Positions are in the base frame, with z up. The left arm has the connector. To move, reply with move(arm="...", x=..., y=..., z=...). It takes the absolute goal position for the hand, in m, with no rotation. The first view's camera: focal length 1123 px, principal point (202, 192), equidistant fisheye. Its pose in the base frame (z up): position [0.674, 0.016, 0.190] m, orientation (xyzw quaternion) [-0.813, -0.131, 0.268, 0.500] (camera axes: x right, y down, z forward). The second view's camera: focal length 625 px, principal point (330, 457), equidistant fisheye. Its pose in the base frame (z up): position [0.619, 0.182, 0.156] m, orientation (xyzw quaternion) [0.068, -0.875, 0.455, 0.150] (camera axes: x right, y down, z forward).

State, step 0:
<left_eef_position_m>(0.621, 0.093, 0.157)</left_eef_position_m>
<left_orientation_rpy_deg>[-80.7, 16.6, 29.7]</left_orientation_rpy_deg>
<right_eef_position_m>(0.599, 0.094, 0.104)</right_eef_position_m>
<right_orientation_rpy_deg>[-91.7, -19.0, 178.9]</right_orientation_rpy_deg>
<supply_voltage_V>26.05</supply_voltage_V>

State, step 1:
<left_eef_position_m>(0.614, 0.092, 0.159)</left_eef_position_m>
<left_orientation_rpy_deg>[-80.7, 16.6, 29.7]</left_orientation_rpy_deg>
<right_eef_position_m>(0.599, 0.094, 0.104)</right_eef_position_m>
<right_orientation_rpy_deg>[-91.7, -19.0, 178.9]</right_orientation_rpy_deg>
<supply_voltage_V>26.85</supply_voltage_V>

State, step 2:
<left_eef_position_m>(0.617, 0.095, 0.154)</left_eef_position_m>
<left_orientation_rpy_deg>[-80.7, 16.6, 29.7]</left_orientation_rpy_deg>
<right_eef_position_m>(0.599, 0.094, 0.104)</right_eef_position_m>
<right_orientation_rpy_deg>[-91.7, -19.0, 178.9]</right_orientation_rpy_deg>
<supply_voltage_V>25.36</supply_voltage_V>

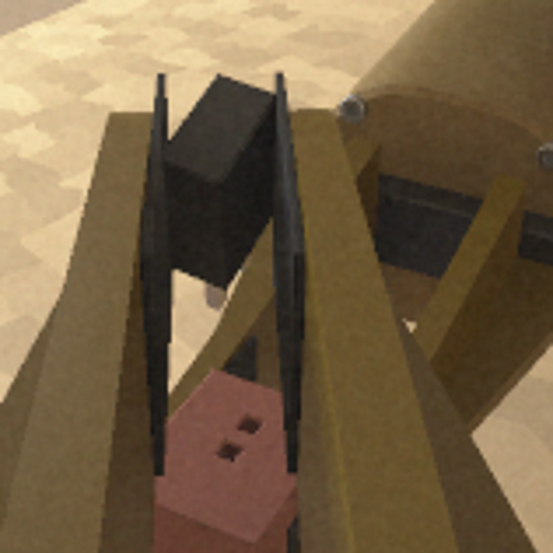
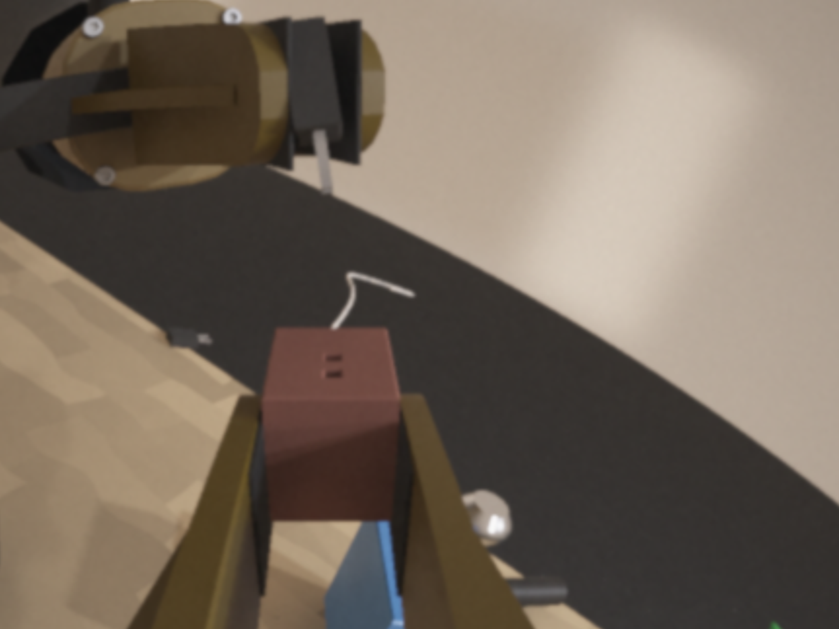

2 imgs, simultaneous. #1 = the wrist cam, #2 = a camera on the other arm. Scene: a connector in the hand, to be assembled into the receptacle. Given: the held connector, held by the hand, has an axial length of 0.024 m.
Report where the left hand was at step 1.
(0.614, 0.092, 0.159)
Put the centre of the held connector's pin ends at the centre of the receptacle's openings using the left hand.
move(arm="left", x=0.608, y=0.099, z=0.131)
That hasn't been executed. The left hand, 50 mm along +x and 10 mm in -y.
move(arm="left", x=0.667, y=0.085, z=0.154)
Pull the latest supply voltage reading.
25.36 V
